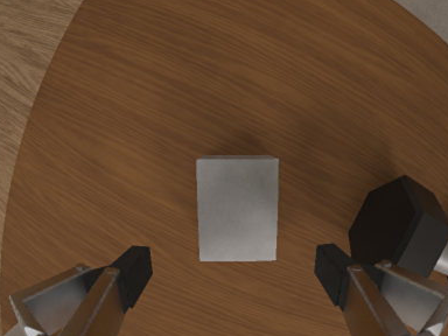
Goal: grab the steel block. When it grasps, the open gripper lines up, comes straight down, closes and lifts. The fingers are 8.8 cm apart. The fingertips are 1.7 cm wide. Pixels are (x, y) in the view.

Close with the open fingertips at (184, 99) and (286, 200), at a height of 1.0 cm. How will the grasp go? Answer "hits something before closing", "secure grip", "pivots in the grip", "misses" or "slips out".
slips out
